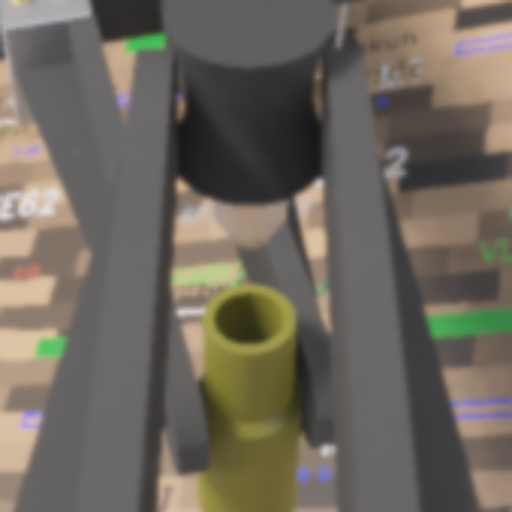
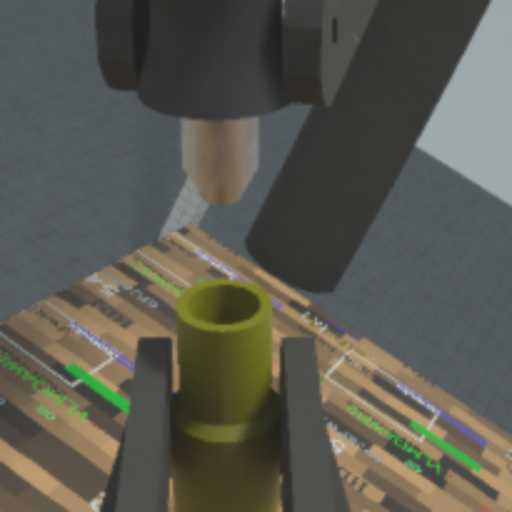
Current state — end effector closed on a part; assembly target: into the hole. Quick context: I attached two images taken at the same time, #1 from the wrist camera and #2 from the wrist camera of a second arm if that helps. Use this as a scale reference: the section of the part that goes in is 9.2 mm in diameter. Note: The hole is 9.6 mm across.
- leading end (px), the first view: [249, 235]
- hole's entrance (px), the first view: [248, 318]
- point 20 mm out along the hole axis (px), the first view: [249, 211]
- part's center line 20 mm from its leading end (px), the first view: [249, 114]
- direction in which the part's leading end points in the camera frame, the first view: [0.06, 0.82, 0.57]
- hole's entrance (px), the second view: [224, 304]
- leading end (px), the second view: [221, 195]
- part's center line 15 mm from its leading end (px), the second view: [218, 81]
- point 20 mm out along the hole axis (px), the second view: [221, 164]
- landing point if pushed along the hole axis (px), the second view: [223, 304]
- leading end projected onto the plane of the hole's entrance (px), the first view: [249, 318]
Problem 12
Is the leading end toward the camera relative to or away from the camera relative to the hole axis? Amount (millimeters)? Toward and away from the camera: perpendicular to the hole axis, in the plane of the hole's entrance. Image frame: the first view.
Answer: 0.1 mm away
